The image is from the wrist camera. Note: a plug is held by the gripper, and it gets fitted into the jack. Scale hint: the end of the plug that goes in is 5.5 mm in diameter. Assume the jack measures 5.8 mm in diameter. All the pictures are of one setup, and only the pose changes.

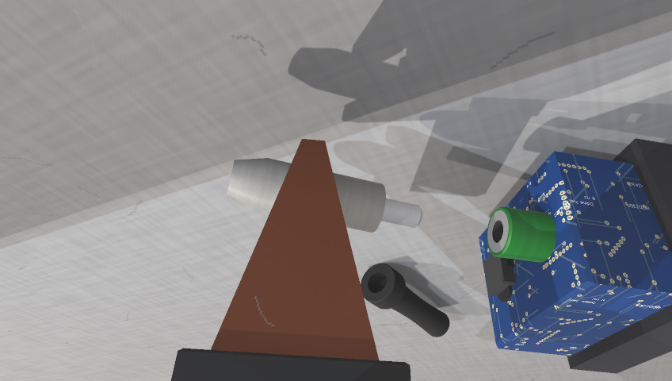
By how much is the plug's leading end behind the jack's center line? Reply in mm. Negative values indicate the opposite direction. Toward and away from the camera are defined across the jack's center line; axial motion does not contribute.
-4

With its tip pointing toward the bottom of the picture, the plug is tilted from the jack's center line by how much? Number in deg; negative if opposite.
4

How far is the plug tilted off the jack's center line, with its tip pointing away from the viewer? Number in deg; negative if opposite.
6

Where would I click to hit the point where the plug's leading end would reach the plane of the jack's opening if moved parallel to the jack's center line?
(505, 229)

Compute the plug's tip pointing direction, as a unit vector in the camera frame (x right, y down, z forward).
[0.95, 0.21, 0.23]

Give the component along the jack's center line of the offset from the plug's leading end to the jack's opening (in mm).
22

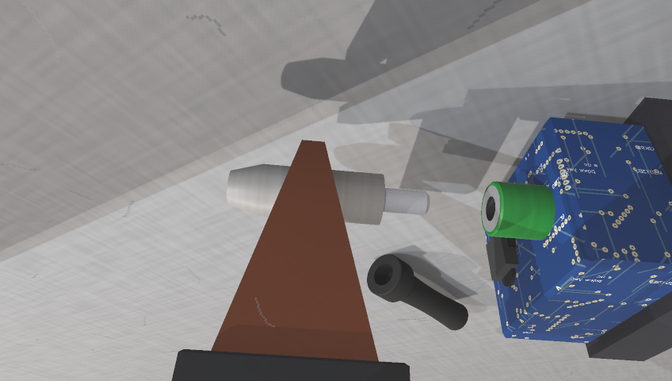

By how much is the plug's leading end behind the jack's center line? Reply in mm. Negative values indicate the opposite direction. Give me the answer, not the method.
0

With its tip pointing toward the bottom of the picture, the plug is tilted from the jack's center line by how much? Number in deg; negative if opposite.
0

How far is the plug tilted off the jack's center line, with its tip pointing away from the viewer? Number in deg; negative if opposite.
0

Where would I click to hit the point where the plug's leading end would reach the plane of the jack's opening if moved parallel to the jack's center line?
(490, 208)

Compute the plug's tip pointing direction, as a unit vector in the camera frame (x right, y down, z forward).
[1.00, 0.08, 0.06]

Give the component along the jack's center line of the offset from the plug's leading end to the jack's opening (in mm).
15

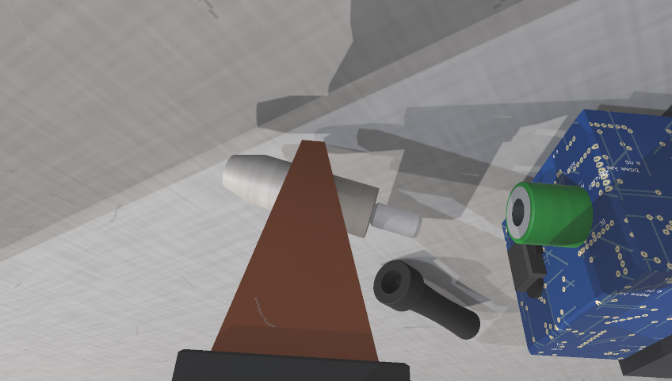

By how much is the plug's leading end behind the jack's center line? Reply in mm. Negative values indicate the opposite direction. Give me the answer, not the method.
8

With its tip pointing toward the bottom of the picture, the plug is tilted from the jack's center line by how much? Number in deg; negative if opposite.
12

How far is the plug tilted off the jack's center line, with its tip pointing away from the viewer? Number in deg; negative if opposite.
-10

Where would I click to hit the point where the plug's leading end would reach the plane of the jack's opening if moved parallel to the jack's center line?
(500, 233)

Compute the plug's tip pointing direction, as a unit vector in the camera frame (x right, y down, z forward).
[0.95, 0.28, -0.11]

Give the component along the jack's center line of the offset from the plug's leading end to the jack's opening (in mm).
18

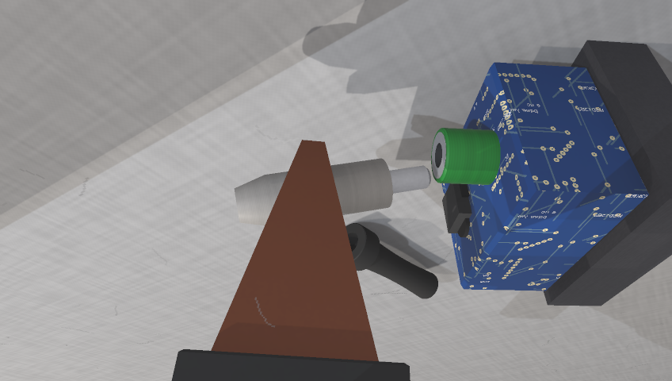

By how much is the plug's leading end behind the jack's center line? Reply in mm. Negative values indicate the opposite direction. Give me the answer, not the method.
3

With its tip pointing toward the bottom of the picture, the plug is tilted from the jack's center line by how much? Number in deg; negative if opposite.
-10

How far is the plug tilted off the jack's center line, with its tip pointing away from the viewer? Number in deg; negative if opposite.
8

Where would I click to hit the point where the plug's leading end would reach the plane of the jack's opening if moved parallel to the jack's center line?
(433, 176)

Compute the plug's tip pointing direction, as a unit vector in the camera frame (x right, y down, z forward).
[0.97, -0.15, 0.20]

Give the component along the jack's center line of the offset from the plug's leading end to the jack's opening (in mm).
1

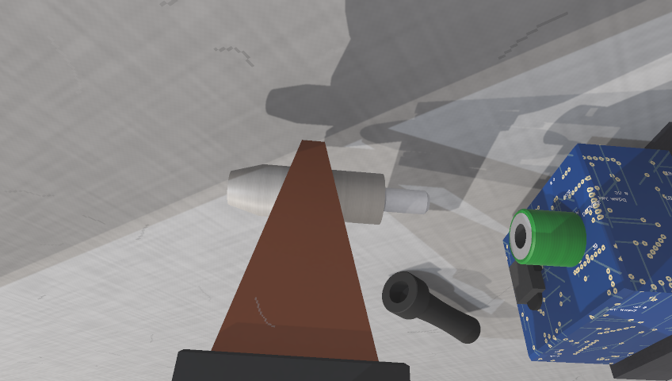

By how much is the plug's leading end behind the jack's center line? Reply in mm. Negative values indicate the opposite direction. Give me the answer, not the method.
1

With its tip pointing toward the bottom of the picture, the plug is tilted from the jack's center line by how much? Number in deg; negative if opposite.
1

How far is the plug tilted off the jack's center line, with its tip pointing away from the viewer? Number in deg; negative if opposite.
-1

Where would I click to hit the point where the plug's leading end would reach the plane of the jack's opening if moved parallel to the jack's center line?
(519, 209)

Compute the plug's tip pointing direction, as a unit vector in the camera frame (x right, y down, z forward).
[0.99, 0.08, 0.07]

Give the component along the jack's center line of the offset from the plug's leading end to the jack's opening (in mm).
22

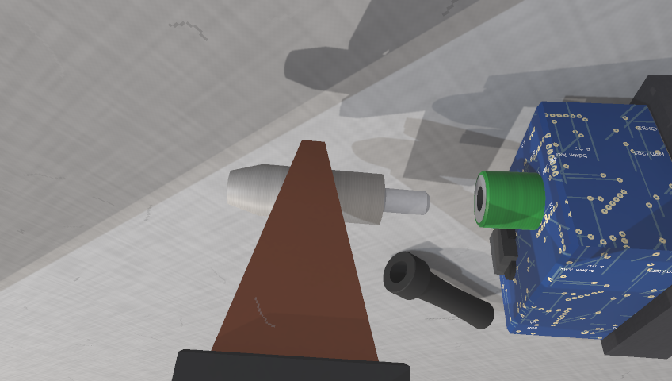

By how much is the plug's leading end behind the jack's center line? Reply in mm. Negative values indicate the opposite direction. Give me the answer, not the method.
2

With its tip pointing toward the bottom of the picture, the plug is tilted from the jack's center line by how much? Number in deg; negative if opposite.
2

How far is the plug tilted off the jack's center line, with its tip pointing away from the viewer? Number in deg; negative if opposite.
7

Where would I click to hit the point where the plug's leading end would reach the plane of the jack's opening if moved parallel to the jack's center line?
(477, 205)

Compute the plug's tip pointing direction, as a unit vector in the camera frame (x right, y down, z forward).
[1.00, 0.08, 0.06]

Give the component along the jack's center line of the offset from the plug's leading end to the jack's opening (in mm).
11
